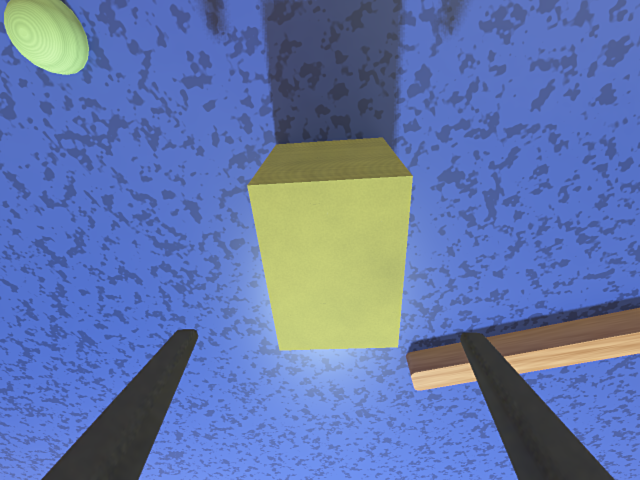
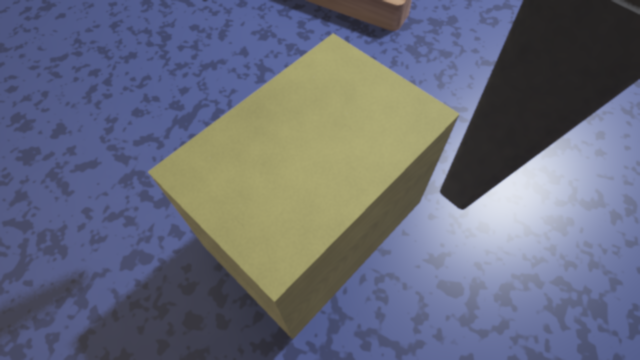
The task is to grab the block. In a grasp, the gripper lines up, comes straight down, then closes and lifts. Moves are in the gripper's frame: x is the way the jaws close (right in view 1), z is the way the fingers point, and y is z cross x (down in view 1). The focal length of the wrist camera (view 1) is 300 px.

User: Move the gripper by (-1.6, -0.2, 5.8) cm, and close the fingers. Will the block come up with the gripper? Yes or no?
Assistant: No

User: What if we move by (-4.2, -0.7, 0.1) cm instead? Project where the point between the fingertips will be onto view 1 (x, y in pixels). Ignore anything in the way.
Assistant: (208, 317)

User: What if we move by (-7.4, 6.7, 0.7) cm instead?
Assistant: (178, 419)

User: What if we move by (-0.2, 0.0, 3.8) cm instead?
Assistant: (323, 272)

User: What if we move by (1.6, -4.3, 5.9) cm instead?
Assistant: (364, 169)

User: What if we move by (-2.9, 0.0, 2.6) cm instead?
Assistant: (261, 287)

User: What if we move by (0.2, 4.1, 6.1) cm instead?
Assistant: (330, 305)

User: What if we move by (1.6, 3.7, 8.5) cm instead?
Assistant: (352, 276)
